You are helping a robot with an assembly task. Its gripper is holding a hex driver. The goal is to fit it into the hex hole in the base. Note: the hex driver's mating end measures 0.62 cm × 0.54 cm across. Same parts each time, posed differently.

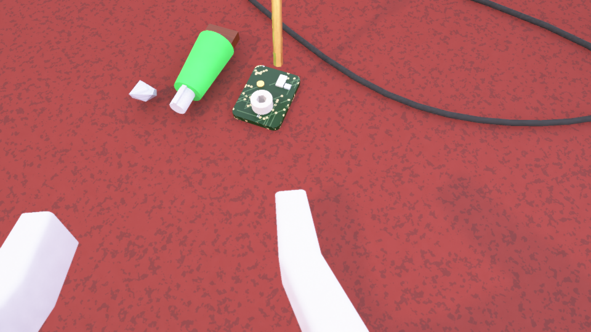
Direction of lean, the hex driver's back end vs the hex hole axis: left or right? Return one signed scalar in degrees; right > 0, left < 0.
3
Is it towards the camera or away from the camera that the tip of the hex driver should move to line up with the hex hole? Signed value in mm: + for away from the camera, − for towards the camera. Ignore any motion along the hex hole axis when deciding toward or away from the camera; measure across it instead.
-16
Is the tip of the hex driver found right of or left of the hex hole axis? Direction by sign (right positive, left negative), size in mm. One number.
14
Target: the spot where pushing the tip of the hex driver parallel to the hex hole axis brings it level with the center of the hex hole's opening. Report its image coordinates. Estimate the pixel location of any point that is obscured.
(279, 77)
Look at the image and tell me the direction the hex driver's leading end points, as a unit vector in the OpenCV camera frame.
[-0.01, 0.72, 0.70]
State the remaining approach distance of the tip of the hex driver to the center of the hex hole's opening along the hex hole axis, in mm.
13 mm

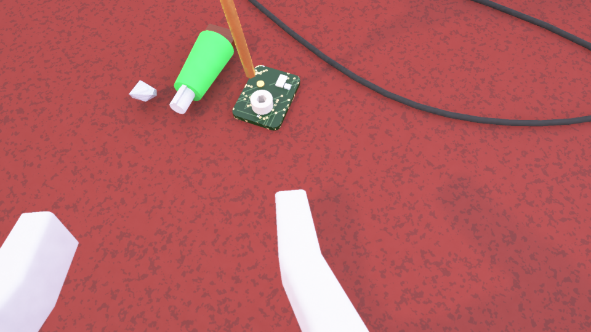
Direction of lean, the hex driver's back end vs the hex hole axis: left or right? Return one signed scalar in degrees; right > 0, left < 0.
-6
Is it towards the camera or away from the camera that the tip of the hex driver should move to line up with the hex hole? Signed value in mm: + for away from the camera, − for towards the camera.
-2
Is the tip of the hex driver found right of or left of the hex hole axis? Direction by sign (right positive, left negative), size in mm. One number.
-4
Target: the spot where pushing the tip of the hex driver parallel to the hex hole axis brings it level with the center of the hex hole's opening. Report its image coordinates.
(255, 97)
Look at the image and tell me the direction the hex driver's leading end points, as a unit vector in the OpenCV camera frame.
[0.12, 0.46, 0.88]
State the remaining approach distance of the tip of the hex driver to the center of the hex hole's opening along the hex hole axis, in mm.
23 mm

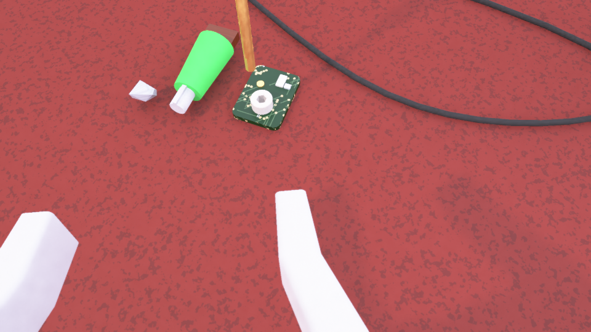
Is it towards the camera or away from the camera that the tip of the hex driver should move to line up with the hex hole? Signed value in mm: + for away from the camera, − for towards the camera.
-3
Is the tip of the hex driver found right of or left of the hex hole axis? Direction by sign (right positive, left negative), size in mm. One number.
-4
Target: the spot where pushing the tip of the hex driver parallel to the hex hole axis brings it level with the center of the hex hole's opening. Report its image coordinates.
(255, 95)
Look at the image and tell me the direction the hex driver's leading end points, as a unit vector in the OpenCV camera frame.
[0.02, 0.61, 0.79]
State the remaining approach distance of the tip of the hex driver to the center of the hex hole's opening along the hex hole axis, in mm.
27 mm
